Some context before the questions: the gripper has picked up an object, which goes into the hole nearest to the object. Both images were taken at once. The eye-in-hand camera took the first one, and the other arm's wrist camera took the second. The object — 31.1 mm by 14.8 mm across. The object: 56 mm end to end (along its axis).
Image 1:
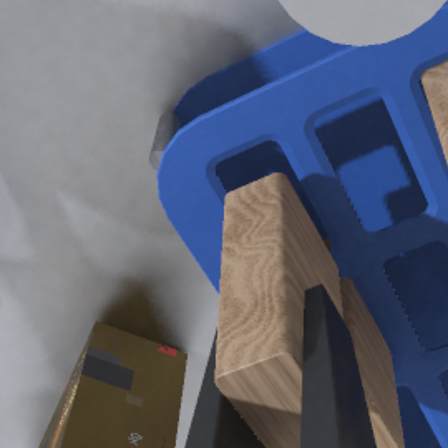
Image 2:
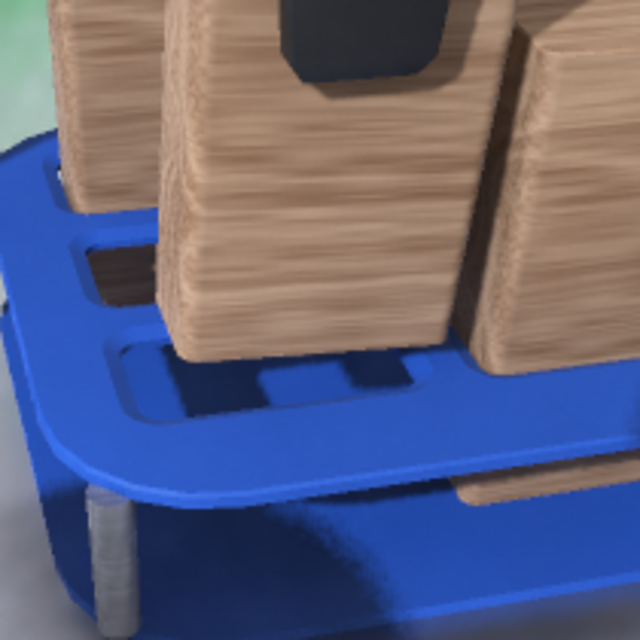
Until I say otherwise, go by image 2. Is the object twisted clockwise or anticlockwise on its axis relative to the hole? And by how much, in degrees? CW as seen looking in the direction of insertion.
0.0°
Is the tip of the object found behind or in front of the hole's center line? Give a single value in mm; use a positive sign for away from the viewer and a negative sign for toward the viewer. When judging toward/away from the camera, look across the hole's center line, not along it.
1.3
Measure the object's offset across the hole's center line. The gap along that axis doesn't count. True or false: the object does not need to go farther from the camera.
True
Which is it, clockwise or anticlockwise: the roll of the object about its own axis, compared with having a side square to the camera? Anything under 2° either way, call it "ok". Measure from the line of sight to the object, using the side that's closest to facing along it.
Anticlockwise
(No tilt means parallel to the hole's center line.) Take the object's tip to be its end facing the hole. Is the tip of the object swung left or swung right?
It's swung left.
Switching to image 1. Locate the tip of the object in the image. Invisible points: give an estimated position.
(283, 234)
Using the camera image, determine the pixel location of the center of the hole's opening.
(275, 211)
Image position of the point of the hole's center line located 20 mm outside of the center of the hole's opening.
(274, 261)
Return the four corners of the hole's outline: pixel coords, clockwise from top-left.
(210, 167), (275, 138), (336, 251), (275, 275)
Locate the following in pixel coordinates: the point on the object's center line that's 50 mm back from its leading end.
(288, 396)
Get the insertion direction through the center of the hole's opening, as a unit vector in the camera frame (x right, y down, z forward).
[0.00, -0.63, 0.77]
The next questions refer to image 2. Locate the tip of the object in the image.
(300, 319)
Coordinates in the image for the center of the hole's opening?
(267, 358)
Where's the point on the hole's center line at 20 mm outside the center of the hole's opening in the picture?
(273, 192)
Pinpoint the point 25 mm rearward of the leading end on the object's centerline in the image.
(327, 95)
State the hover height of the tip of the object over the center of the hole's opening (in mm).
4.5 mm
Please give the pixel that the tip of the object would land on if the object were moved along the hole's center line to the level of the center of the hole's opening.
(298, 354)
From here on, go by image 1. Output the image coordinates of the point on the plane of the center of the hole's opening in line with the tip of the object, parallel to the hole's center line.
(283, 223)
